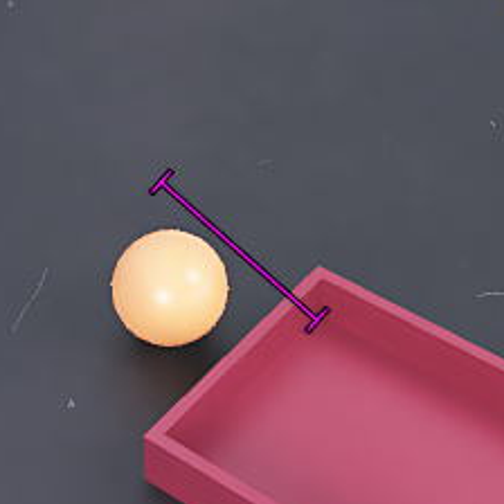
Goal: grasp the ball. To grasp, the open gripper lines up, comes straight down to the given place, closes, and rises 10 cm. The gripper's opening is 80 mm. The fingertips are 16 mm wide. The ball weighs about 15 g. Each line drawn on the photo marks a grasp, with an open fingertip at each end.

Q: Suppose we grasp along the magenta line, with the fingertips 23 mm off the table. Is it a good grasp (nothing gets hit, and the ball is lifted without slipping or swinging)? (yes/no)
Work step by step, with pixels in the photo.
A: Open fingertips: (161, 182) and (317, 320)
Way in: clear.
The fingers overlap it by 2 mm from their tips.
They only catch its edge, so the first finger pushes it aside.
Answer: no
